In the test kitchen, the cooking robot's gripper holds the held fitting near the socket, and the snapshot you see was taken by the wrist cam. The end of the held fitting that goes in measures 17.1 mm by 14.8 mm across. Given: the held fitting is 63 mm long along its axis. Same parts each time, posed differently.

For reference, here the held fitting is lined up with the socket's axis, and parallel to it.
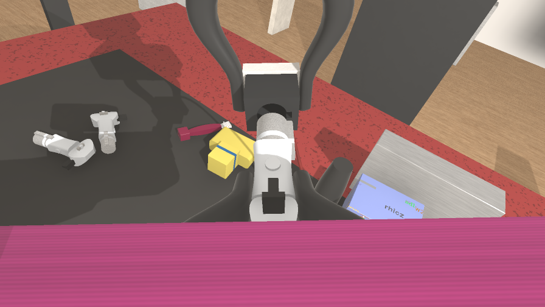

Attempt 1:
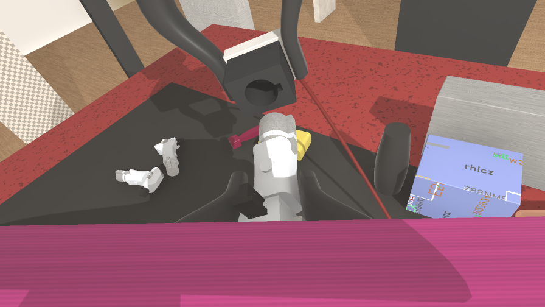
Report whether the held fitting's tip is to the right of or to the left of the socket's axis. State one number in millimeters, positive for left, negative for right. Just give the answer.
-6.1
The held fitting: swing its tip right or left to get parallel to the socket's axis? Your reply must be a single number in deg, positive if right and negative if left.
0
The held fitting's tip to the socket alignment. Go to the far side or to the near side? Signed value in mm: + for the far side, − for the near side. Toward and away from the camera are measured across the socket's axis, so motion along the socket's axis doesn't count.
-14.9
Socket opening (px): (261, 93)
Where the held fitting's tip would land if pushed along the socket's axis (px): (274, 118)

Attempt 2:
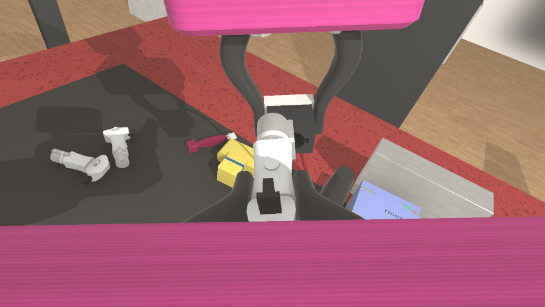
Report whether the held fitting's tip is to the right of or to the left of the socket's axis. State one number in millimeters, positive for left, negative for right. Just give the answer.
8.9
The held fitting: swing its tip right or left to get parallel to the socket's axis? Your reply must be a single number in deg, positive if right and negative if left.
-2
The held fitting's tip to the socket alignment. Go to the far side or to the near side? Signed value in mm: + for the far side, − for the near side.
25.6
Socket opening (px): (291, 141)
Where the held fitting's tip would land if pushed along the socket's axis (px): (271, 109)

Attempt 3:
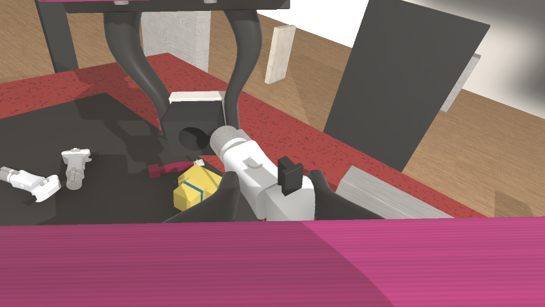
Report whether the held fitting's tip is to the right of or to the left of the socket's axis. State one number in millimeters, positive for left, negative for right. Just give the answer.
-13.9
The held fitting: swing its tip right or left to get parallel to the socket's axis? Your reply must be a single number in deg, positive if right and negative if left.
30
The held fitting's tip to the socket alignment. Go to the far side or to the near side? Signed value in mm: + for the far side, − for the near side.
9.6
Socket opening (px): (193, 139)
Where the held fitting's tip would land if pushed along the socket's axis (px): (224, 132)
